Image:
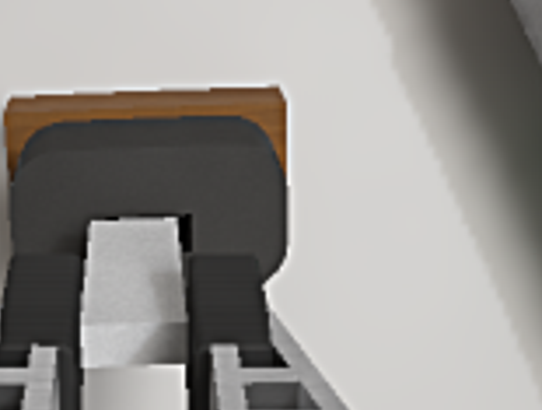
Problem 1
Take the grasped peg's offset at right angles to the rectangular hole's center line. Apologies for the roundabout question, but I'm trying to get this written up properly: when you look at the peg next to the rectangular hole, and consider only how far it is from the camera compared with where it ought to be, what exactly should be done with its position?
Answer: Move it farther from the camera
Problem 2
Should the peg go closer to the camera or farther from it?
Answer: Farther
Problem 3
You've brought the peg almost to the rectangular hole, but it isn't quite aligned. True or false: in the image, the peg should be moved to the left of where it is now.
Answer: False
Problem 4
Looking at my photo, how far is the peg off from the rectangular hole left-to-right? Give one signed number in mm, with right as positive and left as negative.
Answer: -2.6 mm
